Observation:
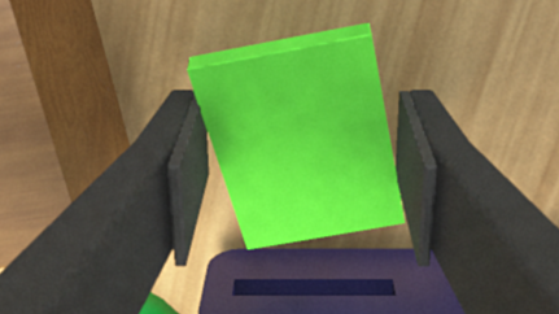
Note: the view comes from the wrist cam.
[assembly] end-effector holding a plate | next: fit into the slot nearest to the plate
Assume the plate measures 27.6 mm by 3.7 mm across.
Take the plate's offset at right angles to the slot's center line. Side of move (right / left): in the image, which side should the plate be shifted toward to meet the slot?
Left

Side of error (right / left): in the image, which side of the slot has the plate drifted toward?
Right

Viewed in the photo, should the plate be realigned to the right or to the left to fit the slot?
Left

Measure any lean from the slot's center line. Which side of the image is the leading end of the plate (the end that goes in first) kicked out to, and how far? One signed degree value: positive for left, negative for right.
-11°

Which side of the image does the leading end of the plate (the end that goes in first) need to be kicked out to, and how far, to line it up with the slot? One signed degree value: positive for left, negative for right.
11°

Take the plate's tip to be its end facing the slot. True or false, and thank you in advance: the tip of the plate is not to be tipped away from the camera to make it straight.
True
